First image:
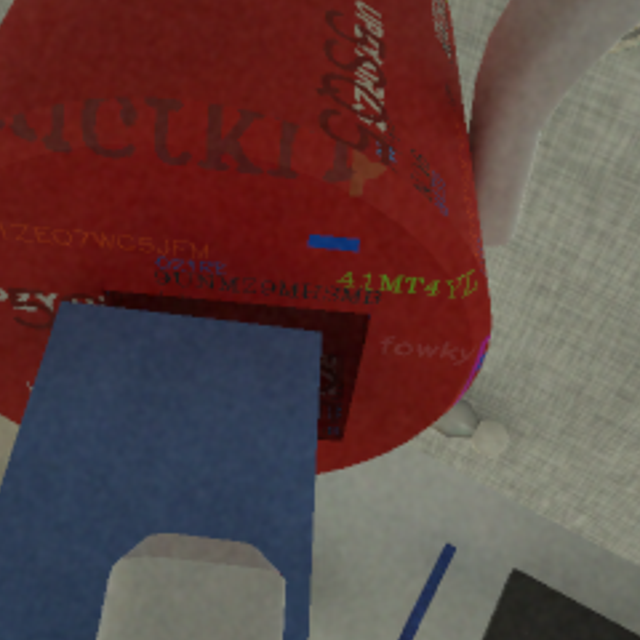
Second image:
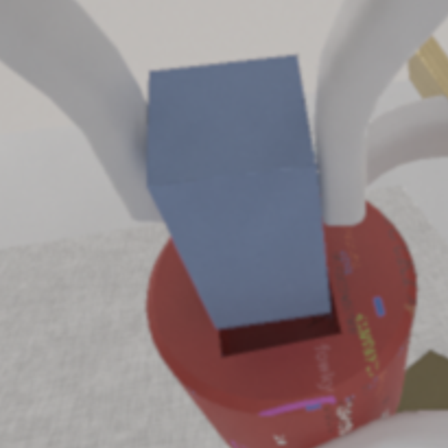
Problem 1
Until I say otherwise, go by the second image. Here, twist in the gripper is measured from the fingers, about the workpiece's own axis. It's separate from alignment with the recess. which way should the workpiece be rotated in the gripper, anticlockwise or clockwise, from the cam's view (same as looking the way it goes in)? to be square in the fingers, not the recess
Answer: clockwise
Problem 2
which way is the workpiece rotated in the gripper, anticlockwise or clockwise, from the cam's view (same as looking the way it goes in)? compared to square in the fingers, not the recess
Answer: anticlockwise
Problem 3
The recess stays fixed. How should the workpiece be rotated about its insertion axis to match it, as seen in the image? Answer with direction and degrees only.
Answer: counterclockwise 3.2 degrees
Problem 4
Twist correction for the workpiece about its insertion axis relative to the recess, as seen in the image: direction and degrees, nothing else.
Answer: counterclockwise 3.2°
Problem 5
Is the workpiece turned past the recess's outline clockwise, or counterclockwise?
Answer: clockwise
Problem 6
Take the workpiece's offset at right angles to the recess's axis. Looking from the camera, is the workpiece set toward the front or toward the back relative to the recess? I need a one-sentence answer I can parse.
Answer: It is set toward the back.
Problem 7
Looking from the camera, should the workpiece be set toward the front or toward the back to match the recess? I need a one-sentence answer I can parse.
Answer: It should be set toward the front.
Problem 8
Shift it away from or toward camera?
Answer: Toward
